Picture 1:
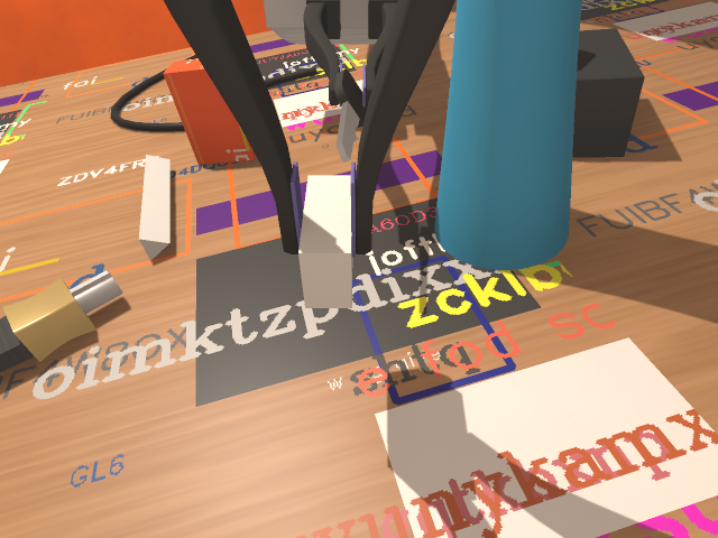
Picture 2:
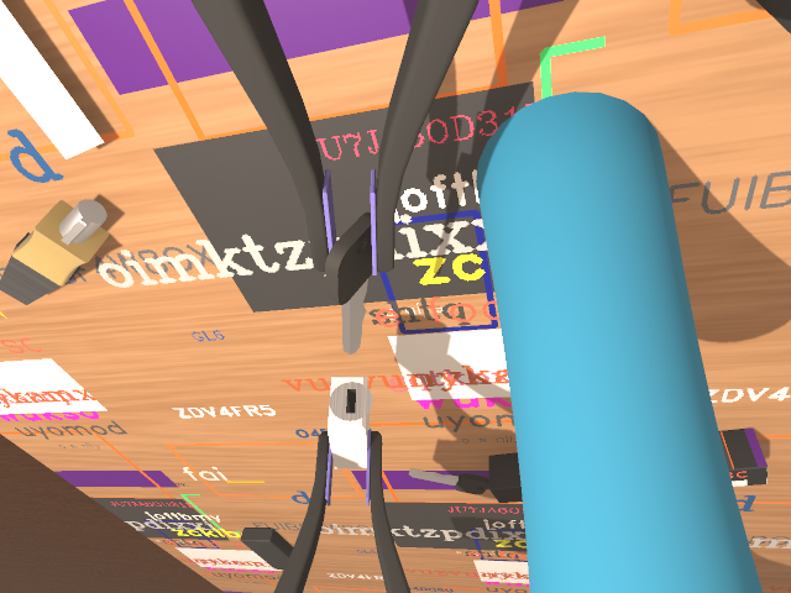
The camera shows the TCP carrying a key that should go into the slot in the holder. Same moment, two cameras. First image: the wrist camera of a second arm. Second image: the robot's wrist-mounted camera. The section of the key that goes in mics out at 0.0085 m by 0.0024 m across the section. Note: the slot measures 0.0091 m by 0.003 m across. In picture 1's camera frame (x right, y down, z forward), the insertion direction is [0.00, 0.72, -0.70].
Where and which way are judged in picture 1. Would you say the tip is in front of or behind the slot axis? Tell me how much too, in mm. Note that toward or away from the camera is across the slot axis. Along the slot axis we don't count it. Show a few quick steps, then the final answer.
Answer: Picture 1: tip at [345, 158], slot at [335, 201]
Picture 2: tip at [354, 347], slot at [351, 401]
Let g be the gap along the axis, d the offset away from picture 1's camera, and s the offset to the right in picture 1
s ≈ 2.4 mm
In picture 1 it looks 14.4 mm out along the axis: 0.61 g - 0.79 d + 0.01 s = 14.4
In picture 2 it looks 15.4 mm out along the axis: 0.48 g + 0.87 d - 0.07 s = 15.4
Solving: g = 27.3 mm, d = 2.9 mm
So: Behind, 2.9 mm

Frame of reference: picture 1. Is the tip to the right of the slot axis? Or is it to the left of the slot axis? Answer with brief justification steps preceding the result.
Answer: Tip at [345, 158], slot at [335, 201]
Gap along the axis ≈ 27.1 mm
Pushed straight in, it lands at [343, 209]
Its miss has a component of 8.2 px to the right
Scale that way ≈ 3.36 px/mm
Offset = 8.2 / 3.36 = 2.4 mm
So: Right

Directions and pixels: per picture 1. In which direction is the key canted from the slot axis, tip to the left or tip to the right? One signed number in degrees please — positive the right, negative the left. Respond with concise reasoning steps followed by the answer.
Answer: Tip at [345, 158]
30 mm back along its center line: [350, 111]
If it were straight, that would be at [346, 115]
The difference has a component of 4.0 px to the right
At about 2.62 px/mm, that's 4.0 / 2.62 = 1.5 mm
Its rear end leans asin(1.5 / 30) = 3° that way, so its tip points to the left
So: -3

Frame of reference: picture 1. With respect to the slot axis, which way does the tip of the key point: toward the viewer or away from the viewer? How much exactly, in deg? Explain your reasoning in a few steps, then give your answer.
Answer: Tip at [345, 158]
30 mm back along its center line: [350, 111]
If it were straight, that would be at [346, 115]
The difference has a component of 3.5 px toward the viewer
At about 2.43 px/mm, that's 3.5 / 2.43 = 1.4 mm
Its rear end leans asin(1.4 / 30) = 3° that way, so its tip points away from the viewer
So: Away, 3°

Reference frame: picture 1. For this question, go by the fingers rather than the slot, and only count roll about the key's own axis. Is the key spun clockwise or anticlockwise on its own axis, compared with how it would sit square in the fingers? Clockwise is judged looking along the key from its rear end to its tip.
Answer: Clockwise

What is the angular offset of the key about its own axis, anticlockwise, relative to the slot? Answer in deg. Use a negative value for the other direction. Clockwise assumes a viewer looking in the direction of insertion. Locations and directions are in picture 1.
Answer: -32

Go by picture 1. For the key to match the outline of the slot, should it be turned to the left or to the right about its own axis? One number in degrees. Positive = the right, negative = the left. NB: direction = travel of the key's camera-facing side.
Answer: 32
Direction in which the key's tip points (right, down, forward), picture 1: [-0.05, 0.75, -0.66]
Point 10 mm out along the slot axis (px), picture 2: [349, 385]
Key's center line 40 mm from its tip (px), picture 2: [355, 259]
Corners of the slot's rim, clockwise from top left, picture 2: [347, 388], [356, 388], [355, 413], [345, 413]
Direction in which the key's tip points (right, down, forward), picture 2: [-0.07, 0.60, 0.80]
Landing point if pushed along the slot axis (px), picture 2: [358, 393]

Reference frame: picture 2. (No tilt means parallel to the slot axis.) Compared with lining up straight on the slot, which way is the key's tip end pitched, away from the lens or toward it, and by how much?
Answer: Away from the lens, 3°

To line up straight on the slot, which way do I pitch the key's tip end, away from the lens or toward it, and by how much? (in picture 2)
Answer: Toward the lens, 3°
